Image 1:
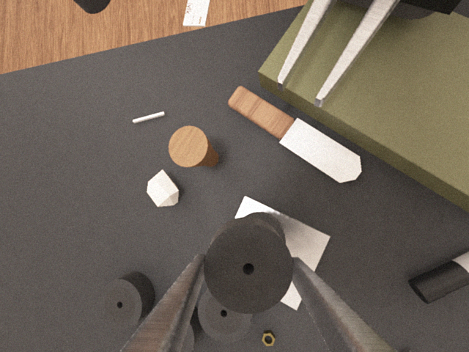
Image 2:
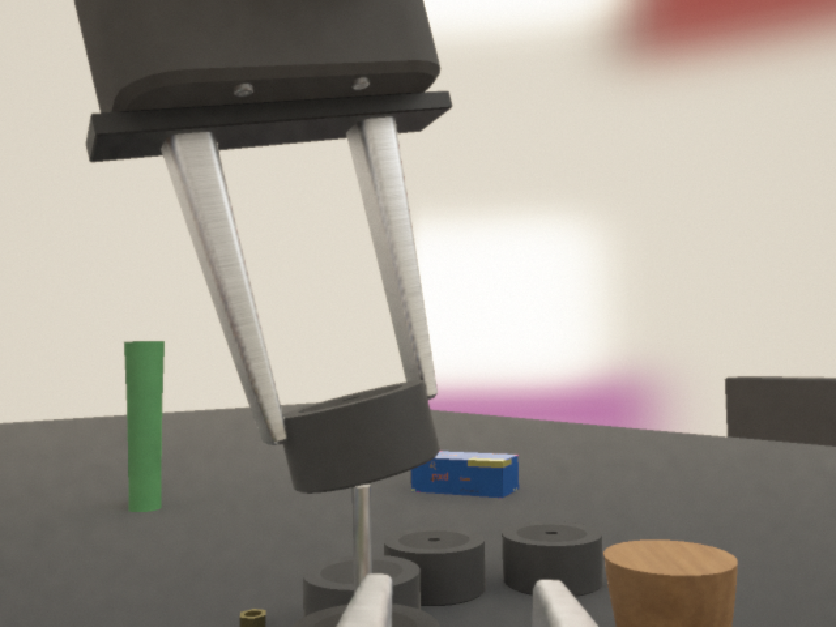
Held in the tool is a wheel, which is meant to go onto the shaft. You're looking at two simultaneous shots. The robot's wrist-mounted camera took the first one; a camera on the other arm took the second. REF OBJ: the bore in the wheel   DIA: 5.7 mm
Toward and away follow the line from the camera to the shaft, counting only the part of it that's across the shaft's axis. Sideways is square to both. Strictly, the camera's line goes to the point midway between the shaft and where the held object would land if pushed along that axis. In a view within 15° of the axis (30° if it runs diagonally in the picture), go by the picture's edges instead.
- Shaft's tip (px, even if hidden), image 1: (249, 255)
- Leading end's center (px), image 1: (246, 253)
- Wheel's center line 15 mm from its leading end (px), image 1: (247, 263)
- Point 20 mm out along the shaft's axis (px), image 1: (244, 265)
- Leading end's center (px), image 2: (368, 469)
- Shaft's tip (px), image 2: (361, 485)
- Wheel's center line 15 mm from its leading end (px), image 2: (355, 419)
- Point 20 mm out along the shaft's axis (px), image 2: (360, 417)
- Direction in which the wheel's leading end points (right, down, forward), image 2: [0.24, 0.97, -0.02]
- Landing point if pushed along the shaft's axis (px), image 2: (368, 486)
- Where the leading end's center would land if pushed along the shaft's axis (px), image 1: (247, 251)
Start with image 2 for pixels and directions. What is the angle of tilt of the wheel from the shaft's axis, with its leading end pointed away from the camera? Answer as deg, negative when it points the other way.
+1
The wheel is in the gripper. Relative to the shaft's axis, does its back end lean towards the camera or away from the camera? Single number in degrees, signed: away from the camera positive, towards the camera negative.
-1
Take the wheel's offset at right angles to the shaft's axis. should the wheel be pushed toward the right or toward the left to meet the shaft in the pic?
toward the left
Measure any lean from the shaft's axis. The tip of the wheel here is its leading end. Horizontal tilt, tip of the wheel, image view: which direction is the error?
Right
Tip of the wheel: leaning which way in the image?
Right
